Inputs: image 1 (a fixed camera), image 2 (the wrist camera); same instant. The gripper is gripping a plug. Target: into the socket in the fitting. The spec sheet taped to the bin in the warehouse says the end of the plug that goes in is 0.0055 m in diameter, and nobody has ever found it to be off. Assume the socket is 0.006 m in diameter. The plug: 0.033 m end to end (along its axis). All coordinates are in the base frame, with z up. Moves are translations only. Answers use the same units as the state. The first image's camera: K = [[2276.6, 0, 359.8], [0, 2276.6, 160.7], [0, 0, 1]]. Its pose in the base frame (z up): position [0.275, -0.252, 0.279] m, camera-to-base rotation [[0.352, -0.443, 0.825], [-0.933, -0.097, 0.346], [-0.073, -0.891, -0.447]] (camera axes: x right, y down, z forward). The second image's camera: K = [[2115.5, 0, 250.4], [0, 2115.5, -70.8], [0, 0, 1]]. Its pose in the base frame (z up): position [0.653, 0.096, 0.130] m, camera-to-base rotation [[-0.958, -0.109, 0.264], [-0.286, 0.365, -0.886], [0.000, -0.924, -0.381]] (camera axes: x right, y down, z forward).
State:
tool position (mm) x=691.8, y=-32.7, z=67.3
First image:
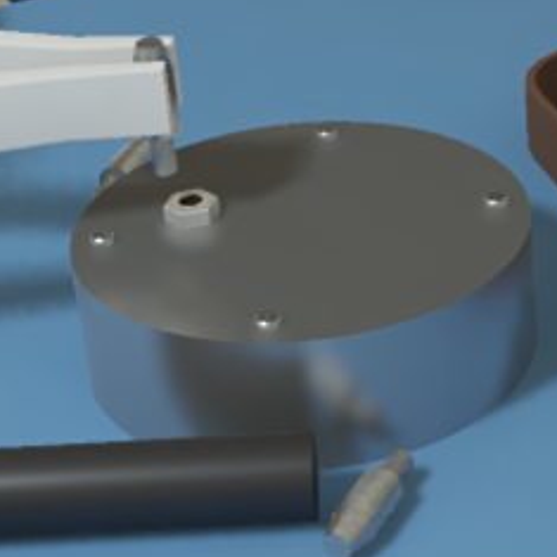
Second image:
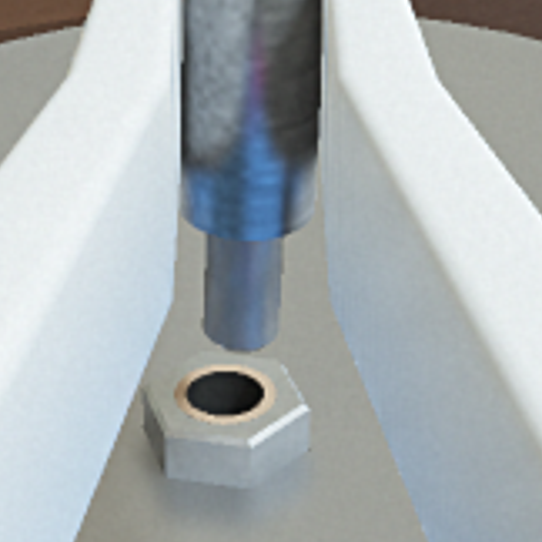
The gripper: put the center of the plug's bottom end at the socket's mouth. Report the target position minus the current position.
x=2.5, y=-4.1, z=-8.0
